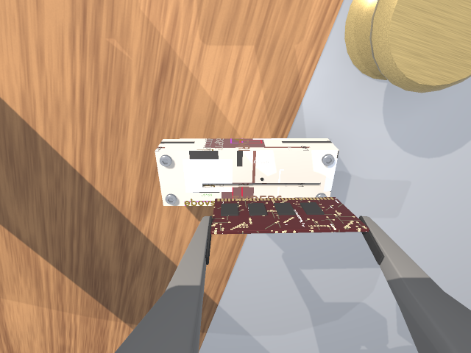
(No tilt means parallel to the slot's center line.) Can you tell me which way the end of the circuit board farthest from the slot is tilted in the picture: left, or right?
Right

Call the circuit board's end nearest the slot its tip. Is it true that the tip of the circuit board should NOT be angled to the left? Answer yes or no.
yes

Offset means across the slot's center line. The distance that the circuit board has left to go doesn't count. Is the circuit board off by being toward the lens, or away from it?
Away from the lens, 6.4 mm.

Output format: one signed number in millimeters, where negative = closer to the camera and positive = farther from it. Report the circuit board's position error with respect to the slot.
6.4

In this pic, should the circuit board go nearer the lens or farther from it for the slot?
Nearer

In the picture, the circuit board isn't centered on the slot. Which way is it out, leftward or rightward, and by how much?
Rightward, 6.0 mm

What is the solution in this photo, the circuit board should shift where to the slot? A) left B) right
A

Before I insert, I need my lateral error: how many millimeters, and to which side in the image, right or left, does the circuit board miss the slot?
6.0 mm, right

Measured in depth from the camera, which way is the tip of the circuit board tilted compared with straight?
Away from the camera
